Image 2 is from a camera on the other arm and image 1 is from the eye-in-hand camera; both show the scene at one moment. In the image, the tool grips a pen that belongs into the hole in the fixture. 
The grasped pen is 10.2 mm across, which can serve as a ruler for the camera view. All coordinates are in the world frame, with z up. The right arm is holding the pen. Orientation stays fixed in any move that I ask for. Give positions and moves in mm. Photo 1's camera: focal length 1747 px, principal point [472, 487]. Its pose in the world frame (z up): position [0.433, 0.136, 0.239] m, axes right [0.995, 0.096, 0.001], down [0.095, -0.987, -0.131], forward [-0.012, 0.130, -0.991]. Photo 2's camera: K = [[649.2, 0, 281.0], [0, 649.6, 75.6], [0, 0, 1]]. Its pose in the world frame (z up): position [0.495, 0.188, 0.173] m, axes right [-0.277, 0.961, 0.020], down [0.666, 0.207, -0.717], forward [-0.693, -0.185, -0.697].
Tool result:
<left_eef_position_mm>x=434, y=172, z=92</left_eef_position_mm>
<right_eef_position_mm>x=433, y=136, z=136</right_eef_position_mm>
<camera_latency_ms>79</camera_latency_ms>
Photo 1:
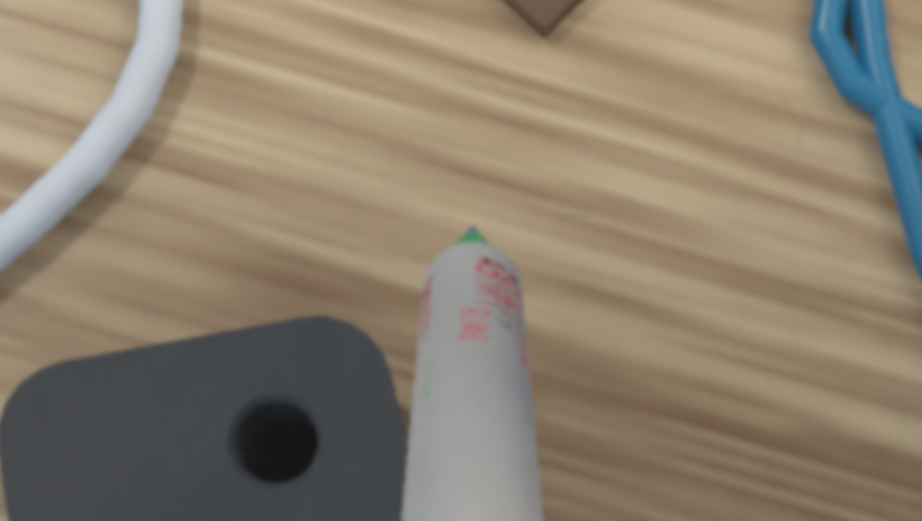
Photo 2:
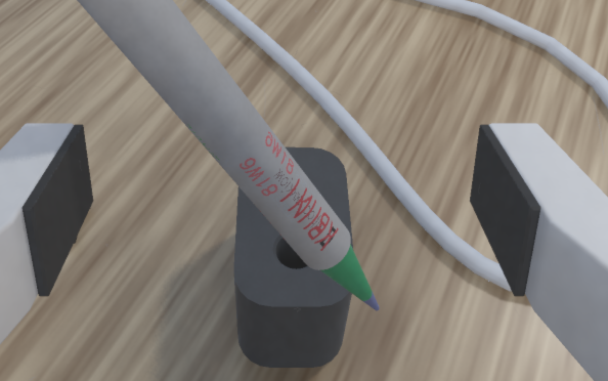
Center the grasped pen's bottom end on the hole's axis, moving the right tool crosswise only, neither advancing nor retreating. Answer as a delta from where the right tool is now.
x=-23, y=-23, z=0
